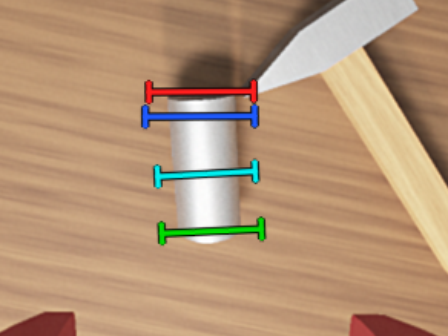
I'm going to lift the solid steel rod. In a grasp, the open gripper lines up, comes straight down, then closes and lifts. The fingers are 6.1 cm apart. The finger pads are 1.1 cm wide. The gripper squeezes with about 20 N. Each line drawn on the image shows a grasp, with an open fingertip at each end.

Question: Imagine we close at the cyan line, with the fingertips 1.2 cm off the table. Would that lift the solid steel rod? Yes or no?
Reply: Yes
